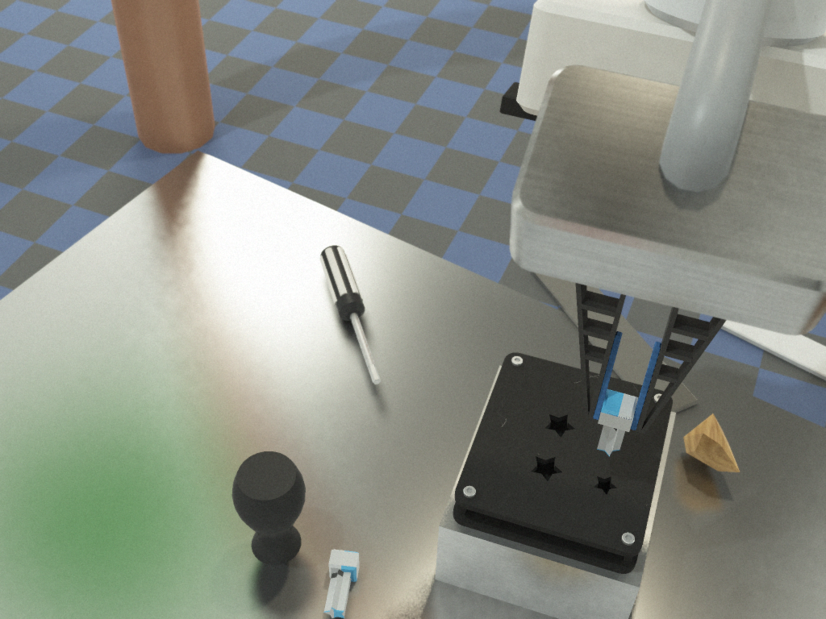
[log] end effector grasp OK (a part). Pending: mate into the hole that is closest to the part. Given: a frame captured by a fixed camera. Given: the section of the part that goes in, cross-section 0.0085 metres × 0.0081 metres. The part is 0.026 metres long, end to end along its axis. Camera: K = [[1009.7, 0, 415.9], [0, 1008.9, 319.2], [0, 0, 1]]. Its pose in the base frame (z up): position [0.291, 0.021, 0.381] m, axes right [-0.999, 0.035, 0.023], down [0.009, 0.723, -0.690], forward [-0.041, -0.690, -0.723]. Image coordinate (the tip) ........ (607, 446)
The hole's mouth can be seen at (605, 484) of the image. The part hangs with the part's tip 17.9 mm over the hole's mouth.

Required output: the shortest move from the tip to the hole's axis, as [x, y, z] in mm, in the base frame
[-1.1, 4.6, 0.0]
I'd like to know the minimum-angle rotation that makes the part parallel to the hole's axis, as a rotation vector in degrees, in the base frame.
[0, 1, 0]
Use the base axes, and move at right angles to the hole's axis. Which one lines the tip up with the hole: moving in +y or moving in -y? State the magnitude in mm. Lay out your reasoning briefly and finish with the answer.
Move right ≈ 2.7 mm, along [-0.93, 0.37, 0.00]
Move away from the camera ≈ -3.9 mm, along [-0.37, -0.93, 0.00]
y: 2.7 × 0.37 + -3.9 × -0.93 = 4.6 mm
=> +y, 4.6 mm
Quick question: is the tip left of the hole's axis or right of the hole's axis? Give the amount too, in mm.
Left, 2.7 mm
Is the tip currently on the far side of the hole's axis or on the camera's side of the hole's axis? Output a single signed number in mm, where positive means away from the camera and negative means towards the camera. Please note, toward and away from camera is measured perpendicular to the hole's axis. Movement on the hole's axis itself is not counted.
+3.9
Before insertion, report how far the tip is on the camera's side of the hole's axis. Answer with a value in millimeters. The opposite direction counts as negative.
-3.9
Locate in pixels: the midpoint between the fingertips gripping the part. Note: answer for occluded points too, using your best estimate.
(614, 422)
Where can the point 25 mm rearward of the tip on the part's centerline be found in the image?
(619, 404)
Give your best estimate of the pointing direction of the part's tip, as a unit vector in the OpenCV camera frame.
[-0.03, 0.69, 0.72]
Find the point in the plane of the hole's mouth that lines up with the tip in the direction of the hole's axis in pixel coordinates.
(600, 474)
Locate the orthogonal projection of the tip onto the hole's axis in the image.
(612, 456)
